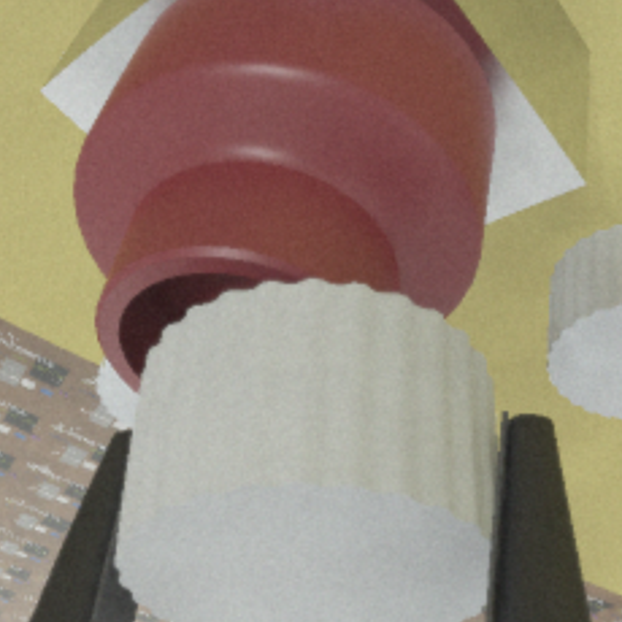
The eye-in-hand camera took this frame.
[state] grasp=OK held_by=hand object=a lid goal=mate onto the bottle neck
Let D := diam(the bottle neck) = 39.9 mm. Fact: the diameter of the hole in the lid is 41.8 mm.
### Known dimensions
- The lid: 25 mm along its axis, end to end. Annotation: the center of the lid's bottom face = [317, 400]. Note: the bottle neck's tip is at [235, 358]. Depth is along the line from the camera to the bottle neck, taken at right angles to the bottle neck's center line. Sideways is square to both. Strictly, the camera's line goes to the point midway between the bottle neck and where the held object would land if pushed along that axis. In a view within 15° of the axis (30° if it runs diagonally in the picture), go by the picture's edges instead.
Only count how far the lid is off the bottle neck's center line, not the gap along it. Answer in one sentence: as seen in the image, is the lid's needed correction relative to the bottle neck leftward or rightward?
Its needed correction is leftward.
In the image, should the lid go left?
Yes
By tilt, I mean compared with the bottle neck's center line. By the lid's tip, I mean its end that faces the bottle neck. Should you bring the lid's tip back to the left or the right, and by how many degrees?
The right, 6°
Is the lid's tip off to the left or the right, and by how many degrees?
The left, 6°
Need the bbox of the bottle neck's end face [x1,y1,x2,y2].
[98, 256, 377, 438]
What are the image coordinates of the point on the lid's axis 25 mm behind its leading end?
[311, 580]
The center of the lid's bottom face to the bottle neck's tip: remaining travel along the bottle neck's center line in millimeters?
4.5 mm
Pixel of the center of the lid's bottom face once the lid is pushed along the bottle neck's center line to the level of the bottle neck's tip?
[322, 372]
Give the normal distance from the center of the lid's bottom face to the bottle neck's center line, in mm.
11.8 mm
